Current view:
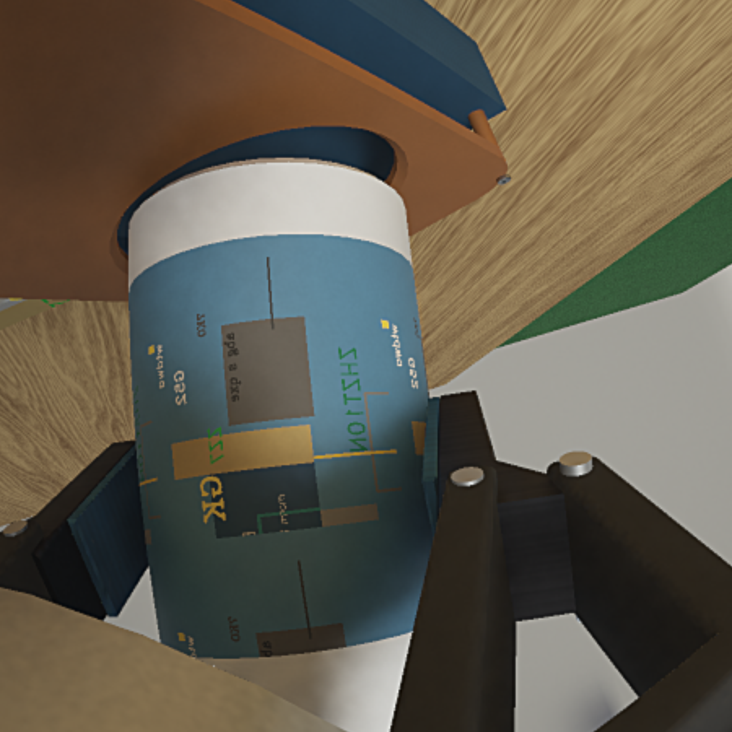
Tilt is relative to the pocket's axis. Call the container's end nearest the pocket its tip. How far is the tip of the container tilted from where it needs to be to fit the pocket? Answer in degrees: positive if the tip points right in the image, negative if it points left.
+13°

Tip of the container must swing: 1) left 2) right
1

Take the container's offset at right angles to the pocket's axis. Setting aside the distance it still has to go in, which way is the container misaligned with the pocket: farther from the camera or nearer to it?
Nearer
